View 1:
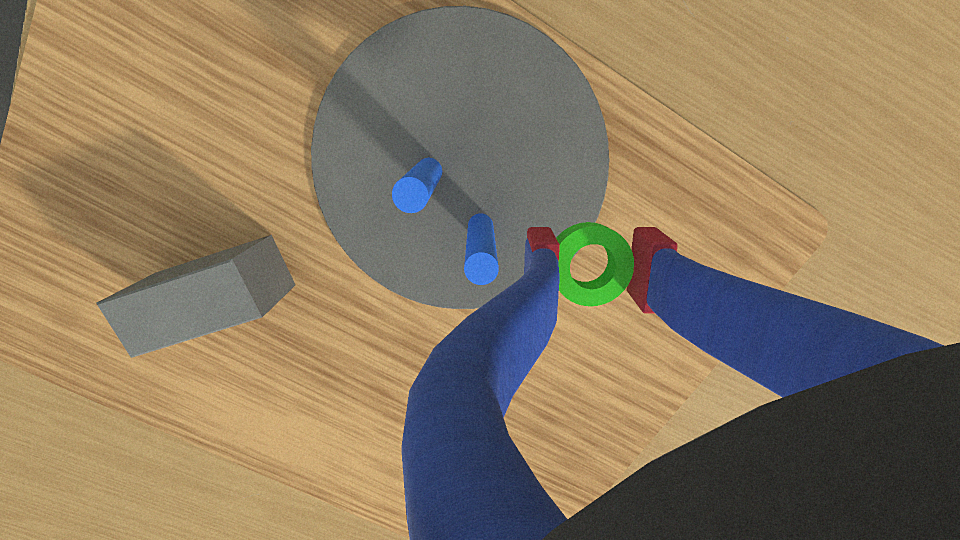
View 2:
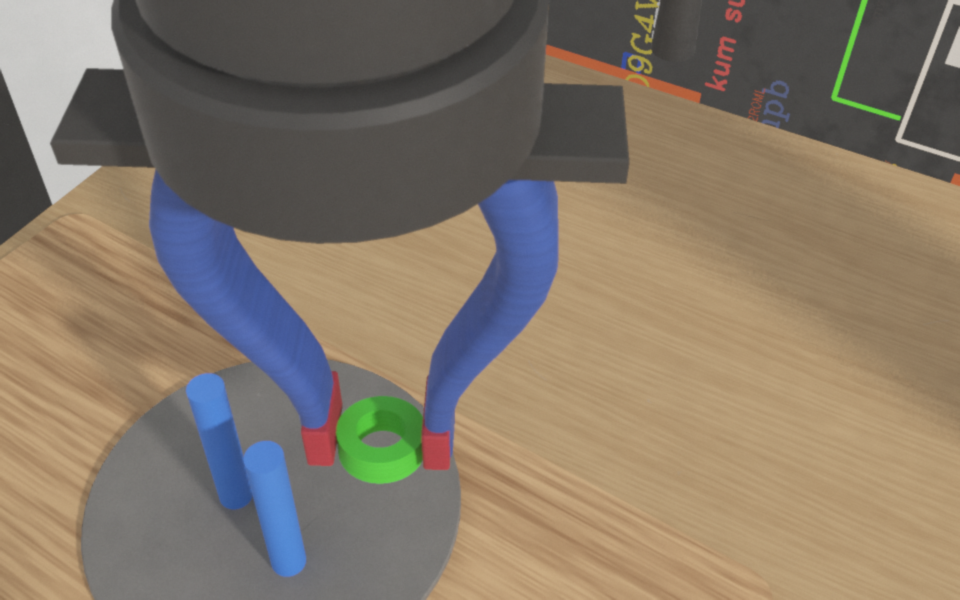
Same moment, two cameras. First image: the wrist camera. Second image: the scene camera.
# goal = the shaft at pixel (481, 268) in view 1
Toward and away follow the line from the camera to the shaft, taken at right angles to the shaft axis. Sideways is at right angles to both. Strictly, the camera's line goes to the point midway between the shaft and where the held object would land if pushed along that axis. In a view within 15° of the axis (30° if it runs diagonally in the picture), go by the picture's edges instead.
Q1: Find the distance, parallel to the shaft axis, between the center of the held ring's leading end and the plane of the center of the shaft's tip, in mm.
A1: 1 mm

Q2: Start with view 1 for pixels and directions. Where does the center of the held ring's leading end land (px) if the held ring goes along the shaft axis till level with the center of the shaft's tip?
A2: (585, 259)

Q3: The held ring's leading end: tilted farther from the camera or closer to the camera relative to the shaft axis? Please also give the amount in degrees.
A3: Farther, 5°

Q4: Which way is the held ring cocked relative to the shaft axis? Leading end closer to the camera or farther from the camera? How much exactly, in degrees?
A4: Farther, 5°

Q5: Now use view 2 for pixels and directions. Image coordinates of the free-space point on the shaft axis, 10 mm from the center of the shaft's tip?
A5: (258, 434)

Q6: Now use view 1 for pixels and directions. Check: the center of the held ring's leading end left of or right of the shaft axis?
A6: Right

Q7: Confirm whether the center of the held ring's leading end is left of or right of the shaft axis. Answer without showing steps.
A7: Right

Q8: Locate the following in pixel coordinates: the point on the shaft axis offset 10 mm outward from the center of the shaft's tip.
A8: (481, 280)

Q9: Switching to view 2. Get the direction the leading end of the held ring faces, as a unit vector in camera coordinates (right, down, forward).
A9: [-0.03, 0.75, 0.66]

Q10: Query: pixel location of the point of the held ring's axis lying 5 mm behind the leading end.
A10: (381, 436)

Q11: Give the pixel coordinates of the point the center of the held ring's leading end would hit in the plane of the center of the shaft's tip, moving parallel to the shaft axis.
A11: (382, 452)

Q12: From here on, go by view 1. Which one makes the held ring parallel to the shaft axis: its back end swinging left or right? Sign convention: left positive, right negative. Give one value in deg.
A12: 2

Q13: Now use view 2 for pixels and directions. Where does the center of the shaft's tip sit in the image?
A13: (263, 457)

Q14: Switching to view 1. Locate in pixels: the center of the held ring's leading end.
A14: (586, 260)

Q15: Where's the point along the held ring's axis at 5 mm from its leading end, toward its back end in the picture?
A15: (590, 264)

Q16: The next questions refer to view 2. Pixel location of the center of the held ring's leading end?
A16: (382, 449)

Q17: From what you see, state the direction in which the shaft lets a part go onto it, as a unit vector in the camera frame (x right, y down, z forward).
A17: [-0.02, 0.69, 0.73]

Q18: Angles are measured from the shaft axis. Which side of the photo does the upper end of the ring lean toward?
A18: The right.

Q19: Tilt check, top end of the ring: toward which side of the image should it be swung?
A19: Left
